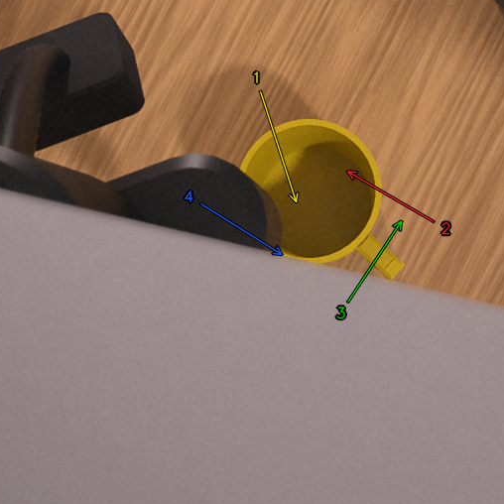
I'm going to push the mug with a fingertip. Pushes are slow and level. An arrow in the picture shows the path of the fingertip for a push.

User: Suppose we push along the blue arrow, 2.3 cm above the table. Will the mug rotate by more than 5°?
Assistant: Yes
